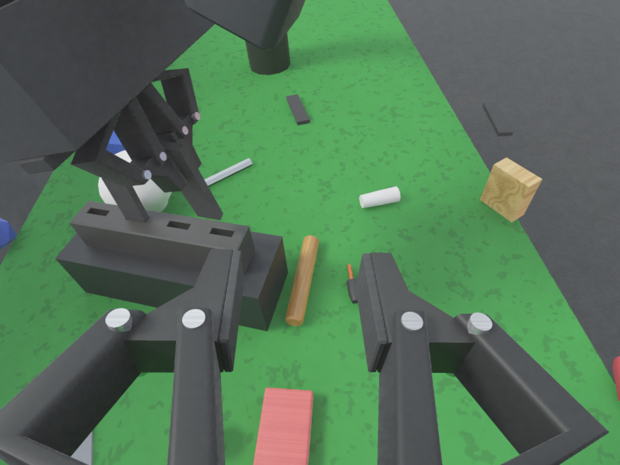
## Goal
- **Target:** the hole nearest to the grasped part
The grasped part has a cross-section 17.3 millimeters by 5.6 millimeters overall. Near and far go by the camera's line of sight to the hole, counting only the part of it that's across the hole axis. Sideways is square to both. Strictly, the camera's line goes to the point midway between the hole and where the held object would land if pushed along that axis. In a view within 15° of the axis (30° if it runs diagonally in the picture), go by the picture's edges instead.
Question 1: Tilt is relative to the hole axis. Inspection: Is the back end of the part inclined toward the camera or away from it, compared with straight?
The back end is inclined 8° toward the camera.

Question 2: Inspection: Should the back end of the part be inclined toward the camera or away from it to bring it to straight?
The back end should be inclined 8° away from the camera.

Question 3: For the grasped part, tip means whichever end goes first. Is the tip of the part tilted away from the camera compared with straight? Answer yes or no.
yes

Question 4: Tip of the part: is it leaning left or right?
Right.

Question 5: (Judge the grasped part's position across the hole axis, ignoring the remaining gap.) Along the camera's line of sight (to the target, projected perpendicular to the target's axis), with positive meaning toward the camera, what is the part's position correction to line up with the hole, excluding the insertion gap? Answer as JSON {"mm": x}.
{"mm": -1.8}

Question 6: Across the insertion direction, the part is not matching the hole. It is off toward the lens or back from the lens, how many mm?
Toward the lens, 1.8 mm.

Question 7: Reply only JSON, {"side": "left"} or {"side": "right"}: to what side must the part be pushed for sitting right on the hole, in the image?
{"side": "right"}
